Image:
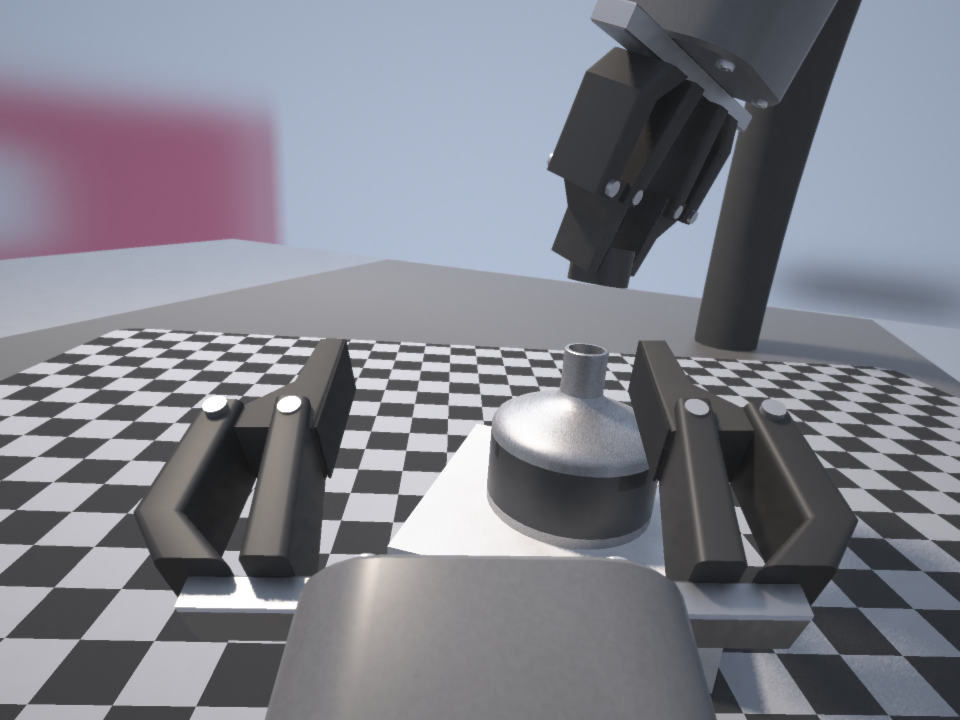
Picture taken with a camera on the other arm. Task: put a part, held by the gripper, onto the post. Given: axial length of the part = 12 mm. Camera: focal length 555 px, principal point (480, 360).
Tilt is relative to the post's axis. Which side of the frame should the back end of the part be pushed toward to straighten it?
Left
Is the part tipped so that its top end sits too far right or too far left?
right
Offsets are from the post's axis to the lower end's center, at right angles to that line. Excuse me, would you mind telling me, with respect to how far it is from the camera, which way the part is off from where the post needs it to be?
Too near the camera
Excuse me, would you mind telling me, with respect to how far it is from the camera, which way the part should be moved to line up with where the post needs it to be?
Farther from the camera
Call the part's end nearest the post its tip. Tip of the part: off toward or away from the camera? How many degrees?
Toward, 6°
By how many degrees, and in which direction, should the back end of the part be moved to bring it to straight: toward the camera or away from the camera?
6°, toward the camera
